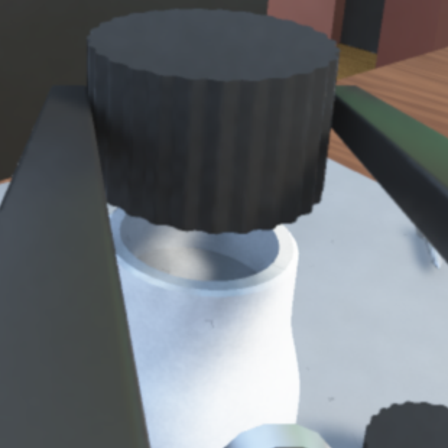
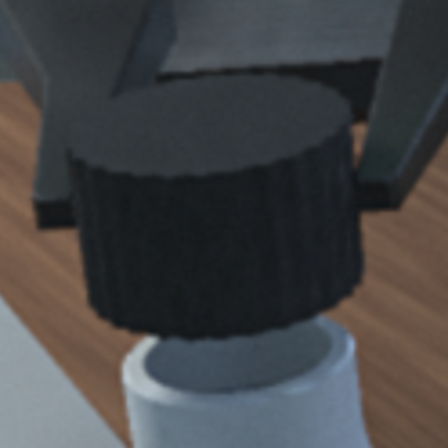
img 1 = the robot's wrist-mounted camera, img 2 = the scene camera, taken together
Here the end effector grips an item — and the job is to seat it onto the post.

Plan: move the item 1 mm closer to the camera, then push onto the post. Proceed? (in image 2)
No. That move goes the wrong way. Shift the item 1 mm farther from the camera. Then slide it straight on.
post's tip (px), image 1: x=198, y=234
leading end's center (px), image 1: x=201, y=172
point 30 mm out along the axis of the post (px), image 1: x=210, y=69
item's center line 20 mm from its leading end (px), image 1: x=207, y=59
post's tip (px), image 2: x=237, y=353
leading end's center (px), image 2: x=226, y=282
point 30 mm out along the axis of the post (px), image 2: x=210, y=152
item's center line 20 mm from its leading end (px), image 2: x=209, y=146
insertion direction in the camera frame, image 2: [0.10, 0.86, 0.51]
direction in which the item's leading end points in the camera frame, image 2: [0.09, 0.86, 0.51]
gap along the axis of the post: 11 mm
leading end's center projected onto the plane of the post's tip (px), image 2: x=236, y=356
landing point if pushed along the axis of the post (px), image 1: x=196, y=231
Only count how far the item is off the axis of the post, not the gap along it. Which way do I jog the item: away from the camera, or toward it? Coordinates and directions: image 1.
toward
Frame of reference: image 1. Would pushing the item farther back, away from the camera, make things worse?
Yes
